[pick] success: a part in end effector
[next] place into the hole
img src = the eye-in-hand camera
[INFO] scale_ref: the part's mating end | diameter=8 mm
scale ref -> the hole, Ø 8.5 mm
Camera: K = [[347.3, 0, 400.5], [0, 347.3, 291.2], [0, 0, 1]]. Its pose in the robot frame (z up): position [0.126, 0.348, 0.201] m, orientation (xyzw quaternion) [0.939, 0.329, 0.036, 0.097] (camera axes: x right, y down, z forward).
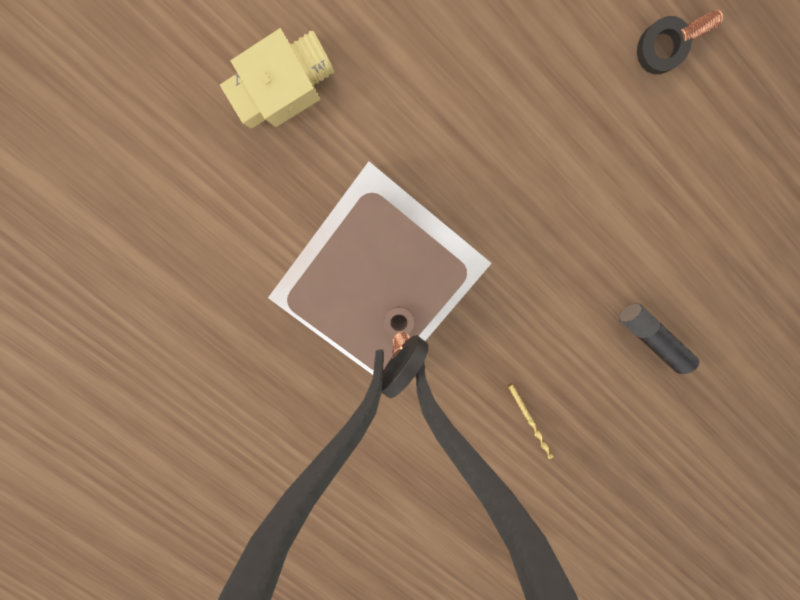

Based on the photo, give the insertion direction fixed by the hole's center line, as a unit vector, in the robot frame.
[0.00, 0.00, -1.00]
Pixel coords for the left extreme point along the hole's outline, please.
x=390, y=322
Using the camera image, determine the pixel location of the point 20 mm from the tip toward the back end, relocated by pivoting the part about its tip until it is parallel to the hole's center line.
x=402, y=357
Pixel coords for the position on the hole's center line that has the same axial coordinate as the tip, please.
x=398, y=332
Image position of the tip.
x=402, y=340
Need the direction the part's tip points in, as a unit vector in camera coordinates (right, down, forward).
[0.00, -0.20, 0.98]
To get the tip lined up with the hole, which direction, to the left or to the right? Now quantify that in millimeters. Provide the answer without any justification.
Left, 1.3 mm
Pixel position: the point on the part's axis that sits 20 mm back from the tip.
x=402, y=357
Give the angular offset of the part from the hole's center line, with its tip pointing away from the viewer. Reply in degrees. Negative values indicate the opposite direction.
0
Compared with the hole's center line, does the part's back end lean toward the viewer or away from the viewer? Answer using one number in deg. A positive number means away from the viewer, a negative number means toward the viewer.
0
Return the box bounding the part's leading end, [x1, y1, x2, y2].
[393, 331, 410, 348]
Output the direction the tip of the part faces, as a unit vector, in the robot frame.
[0.00, 0.00, -1.00]
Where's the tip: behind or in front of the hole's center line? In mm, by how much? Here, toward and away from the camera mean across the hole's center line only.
Behind, 3.6 mm
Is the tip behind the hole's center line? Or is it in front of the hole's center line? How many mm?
Behind, 3.6 mm
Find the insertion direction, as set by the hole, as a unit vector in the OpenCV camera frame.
[0.00, -0.20, 0.98]
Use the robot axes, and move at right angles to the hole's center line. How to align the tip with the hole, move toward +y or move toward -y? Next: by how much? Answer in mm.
+y, 2.0 mm
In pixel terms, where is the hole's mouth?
x=399, y=322
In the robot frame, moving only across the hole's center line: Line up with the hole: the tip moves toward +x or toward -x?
-x
